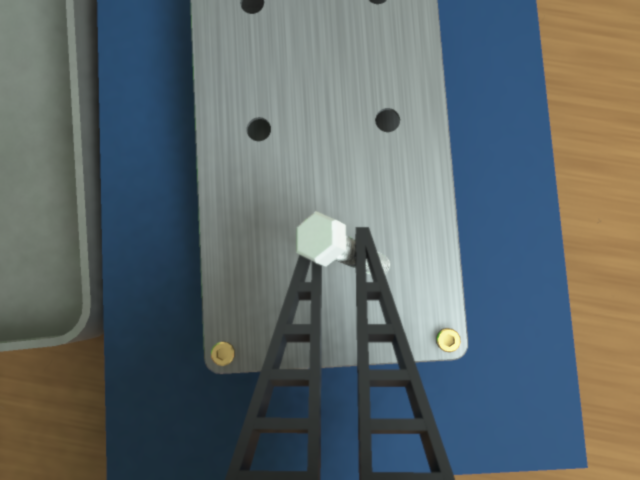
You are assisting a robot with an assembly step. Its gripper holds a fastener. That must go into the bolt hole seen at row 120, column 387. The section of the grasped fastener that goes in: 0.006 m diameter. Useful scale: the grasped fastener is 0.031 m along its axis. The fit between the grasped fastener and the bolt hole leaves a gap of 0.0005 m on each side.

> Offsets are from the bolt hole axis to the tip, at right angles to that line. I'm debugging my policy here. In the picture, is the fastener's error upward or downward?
Downward
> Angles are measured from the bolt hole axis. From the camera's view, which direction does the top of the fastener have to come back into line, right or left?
Right
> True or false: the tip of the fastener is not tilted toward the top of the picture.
True
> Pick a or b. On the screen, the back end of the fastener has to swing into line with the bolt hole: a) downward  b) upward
a
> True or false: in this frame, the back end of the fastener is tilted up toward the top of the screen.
True
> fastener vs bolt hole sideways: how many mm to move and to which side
3.9 mm, right
